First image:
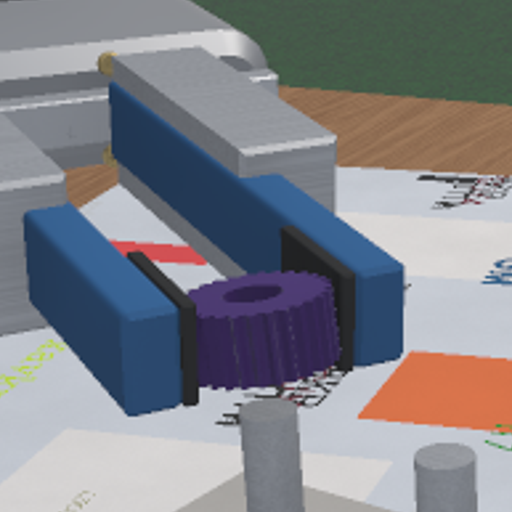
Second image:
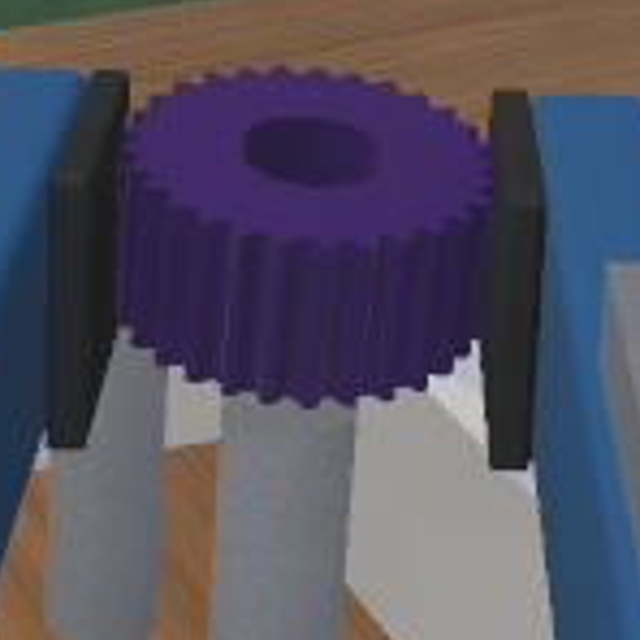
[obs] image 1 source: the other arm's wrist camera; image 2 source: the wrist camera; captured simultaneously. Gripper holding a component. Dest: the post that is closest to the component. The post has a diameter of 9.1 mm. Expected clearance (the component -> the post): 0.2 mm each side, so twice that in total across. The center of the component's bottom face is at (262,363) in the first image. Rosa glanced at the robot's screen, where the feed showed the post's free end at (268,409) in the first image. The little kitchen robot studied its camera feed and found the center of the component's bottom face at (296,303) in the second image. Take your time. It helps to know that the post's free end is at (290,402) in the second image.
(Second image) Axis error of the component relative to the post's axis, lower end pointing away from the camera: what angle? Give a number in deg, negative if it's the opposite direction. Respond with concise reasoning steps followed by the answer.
Lower end at (296,303)
10 mm back along its center line: (310,168)
If it were straight, that would be at (305,161)
The difference has a component of 5.8 px nearer to the camera
At about 6.07 px/mm, that's 5.8 / 6.07 = 1.0 mm
Its tail end leans asin(1.0 / 10) = 6° that way, so its lower end points further from the camera
=> 6
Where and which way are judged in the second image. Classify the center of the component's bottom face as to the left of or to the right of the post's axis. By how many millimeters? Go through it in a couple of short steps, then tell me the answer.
Lower end at (296,303), post at (290,402)
Gap along the axis ≈ 7.6 mm
Pushed straight on, it lands at (288,407)
Its miss has a component of 0.9 px to the left
Scale that way ≈ 15.04 px/mm
Offset = 0.9 / 15.04 = 0.1 mm
=> Left, 0.1 mm
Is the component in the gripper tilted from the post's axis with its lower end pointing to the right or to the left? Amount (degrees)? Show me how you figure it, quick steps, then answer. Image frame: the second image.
Lower end at (296,303)
10 mm back along its center line: (310,168)
If it were straight, that would be at (305,161)
The difference has a component of 4.7 px to the right
At about 15.63 px/mm, that's 4.7 / 15.63 = 0.3 mm
Its tail end leans asin(0.3 / 10) = 2° that way, so its lower end points to the left
=> Left, 2 deg
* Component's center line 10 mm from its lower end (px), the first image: (253,301)
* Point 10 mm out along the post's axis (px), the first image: (263,350)
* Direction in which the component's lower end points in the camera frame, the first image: [0.09, 0.94, 0.32]
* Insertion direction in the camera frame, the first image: [0.02, 0.92, 0.38]
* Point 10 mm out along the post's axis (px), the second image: (299,265)
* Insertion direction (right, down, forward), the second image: [-0.07, 0.94, 0.32]
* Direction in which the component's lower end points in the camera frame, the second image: [-0.10, 0.91, 0.41]
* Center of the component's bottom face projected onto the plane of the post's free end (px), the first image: (266,407)
